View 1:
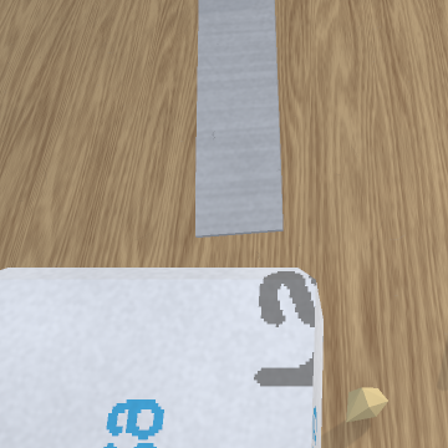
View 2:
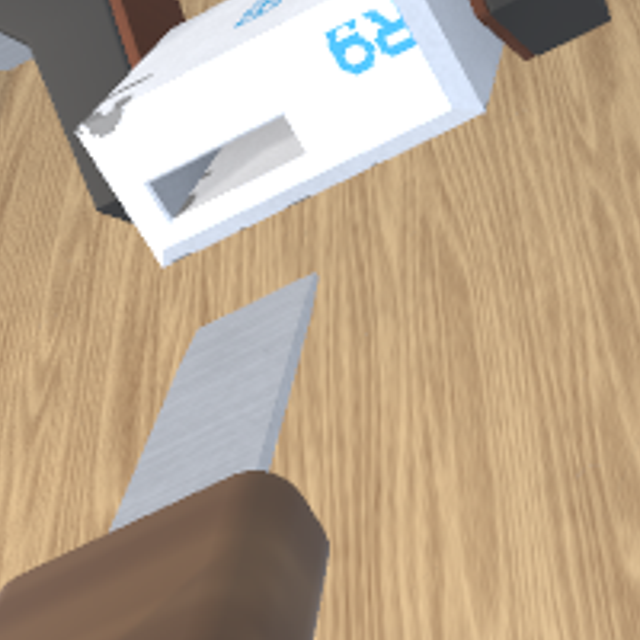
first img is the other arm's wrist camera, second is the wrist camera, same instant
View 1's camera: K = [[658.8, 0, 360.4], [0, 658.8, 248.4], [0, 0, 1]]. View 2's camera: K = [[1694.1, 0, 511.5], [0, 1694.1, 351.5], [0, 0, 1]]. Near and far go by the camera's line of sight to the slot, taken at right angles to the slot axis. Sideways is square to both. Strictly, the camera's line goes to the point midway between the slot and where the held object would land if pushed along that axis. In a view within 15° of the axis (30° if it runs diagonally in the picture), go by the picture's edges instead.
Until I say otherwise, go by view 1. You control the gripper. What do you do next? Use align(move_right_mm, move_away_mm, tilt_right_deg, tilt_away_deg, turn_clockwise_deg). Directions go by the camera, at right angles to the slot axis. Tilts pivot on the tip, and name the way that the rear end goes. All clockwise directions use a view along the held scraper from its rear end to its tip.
align(-1.7, -9.4, 4, -1, 0)
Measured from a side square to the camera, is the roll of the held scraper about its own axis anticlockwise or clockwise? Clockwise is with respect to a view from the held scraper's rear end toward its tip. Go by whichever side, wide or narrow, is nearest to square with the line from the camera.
Clockwise
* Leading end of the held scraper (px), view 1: (239, 233)
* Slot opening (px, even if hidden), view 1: (221, 289)
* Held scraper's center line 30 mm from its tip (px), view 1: (237, 55)
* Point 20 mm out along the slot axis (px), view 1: (233, 140)
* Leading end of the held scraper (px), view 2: (258, 303)
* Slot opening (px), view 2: (226, 169)
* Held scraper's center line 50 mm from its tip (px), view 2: (149, 613)
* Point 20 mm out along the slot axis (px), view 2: (172, 252)
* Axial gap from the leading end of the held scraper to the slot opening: 11.2 mm
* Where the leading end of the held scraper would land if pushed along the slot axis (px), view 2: (282, 254)
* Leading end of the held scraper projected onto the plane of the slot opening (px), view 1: (233, 312)
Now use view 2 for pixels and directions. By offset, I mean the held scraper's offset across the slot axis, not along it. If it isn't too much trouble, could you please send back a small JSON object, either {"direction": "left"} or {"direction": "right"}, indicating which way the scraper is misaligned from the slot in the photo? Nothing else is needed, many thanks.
{"direction": "right"}
